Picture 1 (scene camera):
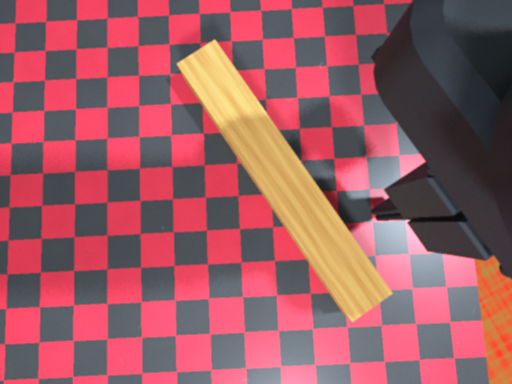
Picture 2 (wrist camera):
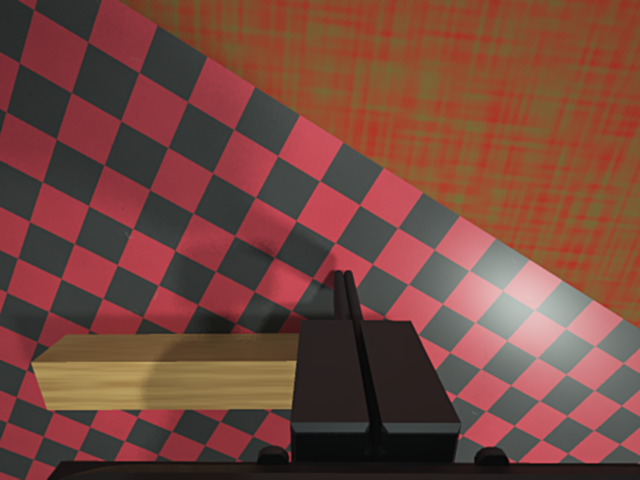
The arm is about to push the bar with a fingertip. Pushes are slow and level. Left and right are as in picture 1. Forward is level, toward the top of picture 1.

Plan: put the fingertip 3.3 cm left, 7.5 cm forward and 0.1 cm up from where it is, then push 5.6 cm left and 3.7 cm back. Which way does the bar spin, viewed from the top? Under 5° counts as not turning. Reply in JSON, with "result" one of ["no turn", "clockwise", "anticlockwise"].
{"result": "anticlockwise"}
